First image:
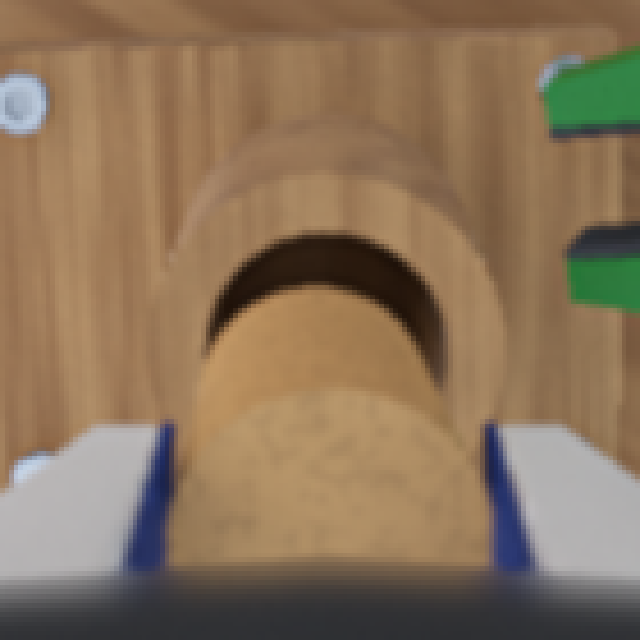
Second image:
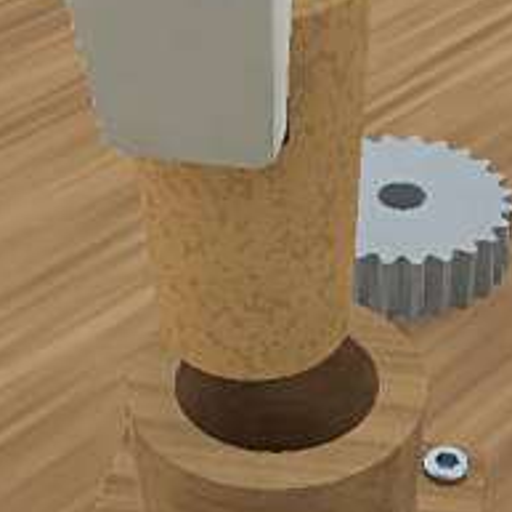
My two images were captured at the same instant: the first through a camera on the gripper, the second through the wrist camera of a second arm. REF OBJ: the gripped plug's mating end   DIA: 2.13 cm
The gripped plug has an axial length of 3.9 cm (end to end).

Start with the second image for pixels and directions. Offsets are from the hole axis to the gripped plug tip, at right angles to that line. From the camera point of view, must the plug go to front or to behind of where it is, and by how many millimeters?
To front, 1.5 mm

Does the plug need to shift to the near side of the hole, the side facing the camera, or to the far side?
near

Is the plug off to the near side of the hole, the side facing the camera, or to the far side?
far

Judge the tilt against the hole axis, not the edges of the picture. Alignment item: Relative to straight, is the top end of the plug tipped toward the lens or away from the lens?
The top end is tipped 2° toward the lens.

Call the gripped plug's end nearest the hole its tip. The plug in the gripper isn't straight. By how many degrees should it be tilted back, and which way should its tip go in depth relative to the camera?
2°, tip toward the camera

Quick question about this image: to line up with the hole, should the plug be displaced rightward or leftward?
It should be displaced rightward.

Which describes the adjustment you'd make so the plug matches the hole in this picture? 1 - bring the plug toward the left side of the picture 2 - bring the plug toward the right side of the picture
2

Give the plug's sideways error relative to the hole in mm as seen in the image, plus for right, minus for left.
-2.1 mm
